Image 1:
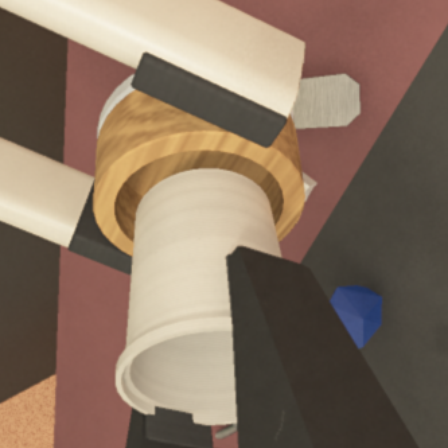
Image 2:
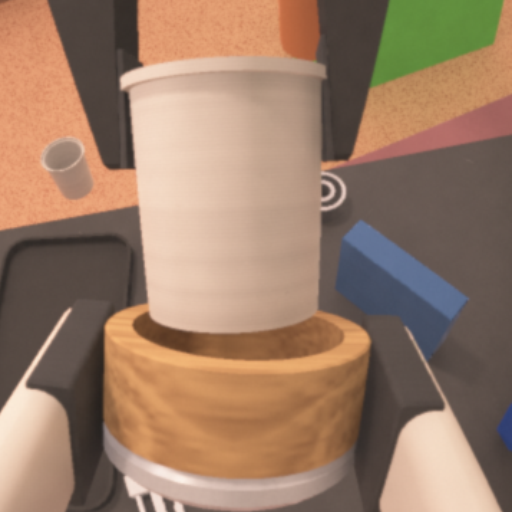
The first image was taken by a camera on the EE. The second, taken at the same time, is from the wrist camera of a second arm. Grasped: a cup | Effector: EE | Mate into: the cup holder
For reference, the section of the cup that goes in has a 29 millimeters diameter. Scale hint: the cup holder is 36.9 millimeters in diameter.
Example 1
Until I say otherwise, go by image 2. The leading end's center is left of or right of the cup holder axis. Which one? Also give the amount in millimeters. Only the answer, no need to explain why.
left, 1.1 mm

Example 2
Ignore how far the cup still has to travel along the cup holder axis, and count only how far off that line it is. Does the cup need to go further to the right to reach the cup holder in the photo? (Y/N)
Y

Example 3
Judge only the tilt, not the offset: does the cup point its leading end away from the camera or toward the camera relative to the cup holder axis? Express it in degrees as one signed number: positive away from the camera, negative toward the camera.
+1

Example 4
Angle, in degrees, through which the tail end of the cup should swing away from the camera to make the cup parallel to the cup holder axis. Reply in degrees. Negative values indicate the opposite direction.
+1

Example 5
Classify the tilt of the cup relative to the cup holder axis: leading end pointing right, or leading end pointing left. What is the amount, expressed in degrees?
right, 5 degrees

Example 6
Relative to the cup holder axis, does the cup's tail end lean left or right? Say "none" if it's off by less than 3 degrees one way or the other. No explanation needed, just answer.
left

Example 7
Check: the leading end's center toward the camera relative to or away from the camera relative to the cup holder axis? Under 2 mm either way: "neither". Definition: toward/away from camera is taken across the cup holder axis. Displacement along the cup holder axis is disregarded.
neither

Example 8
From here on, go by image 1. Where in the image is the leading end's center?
(202, 220)

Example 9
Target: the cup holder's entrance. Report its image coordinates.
(198, 211)

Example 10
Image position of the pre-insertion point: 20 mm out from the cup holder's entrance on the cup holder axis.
(201, 288)

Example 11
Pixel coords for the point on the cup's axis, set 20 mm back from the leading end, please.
(207, 294)

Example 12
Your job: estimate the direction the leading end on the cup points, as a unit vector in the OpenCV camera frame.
[0.00, -0.83, 0.56]

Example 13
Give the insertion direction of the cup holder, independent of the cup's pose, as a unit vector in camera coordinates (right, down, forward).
[0.01, -0.88, 0.48]

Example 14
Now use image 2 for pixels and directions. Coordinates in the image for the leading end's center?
(233, 308)

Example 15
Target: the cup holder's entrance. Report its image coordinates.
(238, 327)

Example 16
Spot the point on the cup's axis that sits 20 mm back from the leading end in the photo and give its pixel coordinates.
(229, 193)

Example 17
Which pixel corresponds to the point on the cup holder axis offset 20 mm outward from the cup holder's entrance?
(245, 212)

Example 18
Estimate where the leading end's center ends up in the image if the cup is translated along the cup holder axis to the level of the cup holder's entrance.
(232, 326)

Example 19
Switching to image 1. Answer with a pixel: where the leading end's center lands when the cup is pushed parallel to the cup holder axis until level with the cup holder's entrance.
(202, 208)

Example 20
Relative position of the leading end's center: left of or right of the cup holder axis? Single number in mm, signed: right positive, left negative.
+0.9

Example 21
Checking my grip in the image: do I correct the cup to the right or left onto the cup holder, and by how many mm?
Left, 0.9 mm
